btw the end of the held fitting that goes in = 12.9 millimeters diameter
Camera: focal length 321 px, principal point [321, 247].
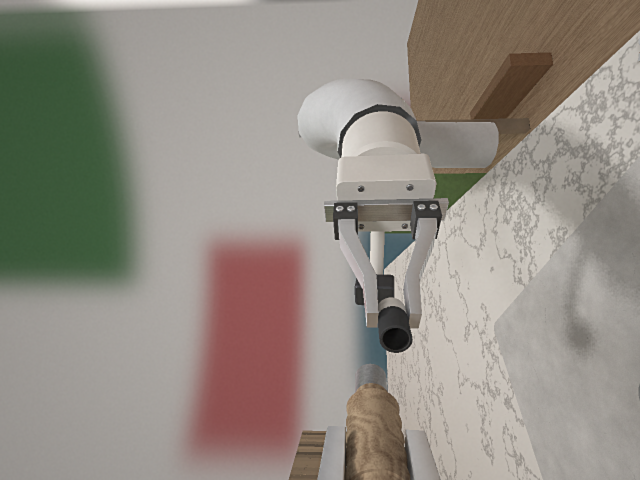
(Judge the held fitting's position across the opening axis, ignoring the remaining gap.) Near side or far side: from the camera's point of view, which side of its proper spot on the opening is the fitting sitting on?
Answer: Near side
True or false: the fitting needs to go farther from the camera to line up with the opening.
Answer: True
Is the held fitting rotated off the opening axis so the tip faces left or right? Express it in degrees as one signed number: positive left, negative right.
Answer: 1
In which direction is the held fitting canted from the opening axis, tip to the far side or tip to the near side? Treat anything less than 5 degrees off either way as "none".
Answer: none
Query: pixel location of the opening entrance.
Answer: [395, 339]
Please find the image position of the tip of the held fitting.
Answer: [370, 375]
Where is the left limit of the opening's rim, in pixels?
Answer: [382, 340]
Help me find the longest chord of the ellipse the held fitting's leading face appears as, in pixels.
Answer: 29 px
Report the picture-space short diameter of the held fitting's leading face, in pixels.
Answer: 23 px
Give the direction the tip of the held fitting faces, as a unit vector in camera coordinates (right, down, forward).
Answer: [0.10, -0.32, 0.94]
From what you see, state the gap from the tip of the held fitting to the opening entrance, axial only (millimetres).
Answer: 28.3 mm
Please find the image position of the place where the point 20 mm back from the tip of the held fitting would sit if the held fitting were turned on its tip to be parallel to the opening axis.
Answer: [372, 414]
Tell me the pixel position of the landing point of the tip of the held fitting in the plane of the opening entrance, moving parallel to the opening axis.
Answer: [368, 335]
